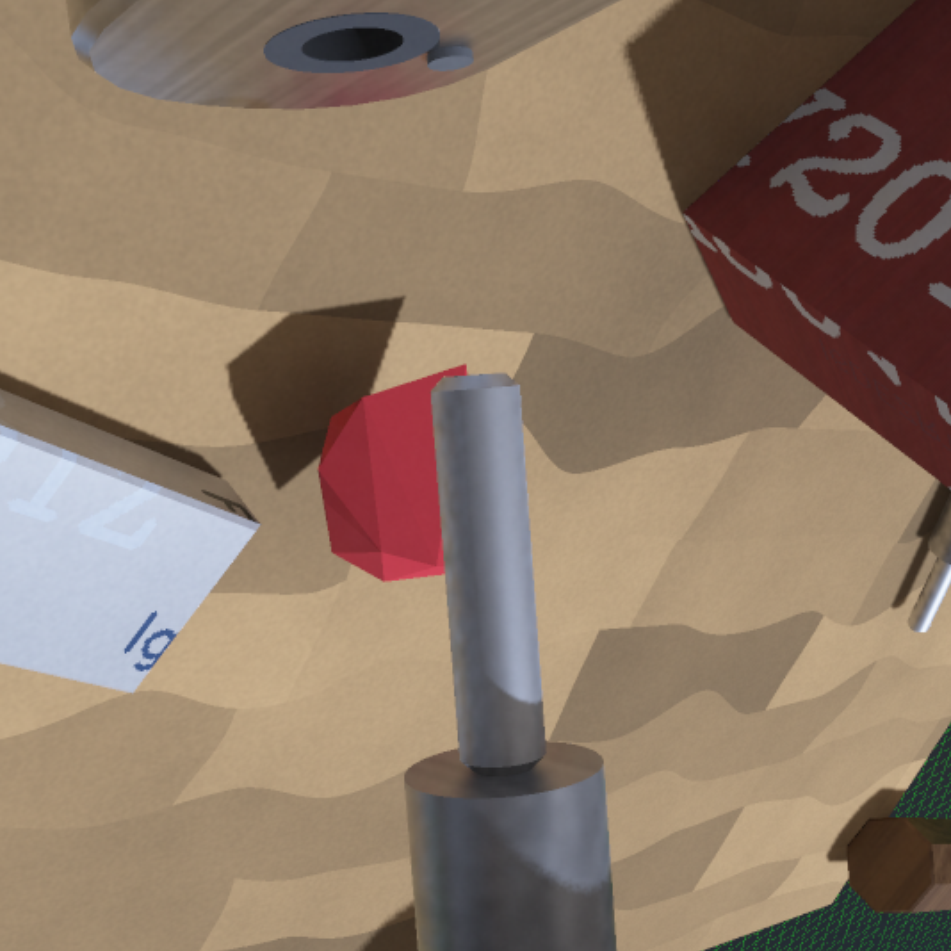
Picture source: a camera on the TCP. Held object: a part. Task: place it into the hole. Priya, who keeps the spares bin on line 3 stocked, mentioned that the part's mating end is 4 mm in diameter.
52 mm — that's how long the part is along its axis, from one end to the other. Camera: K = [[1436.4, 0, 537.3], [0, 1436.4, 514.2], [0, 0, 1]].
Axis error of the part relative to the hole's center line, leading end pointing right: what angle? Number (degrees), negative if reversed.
3.1
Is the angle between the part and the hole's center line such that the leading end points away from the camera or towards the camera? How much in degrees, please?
Towards, 5.1°
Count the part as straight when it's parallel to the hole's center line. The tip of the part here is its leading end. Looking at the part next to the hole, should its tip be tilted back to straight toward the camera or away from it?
Its tip should be tilted back away from the camera.
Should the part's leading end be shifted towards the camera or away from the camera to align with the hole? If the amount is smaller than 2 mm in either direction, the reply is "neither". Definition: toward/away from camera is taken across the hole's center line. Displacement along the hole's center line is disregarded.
Towards
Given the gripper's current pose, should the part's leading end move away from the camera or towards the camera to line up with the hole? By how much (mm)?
Towards, 4.7 mm
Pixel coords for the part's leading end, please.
(474, 374)
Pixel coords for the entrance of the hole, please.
(352, 43)
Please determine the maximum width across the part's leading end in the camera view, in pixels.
63 px
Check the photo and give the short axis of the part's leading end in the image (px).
1 px
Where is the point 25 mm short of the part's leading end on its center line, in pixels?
(514, 914)
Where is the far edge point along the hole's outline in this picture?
(356, 59)
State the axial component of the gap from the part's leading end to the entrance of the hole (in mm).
13.7 mm
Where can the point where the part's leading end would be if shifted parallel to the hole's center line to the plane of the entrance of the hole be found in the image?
(433, 68)
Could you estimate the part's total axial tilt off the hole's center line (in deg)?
6.0°
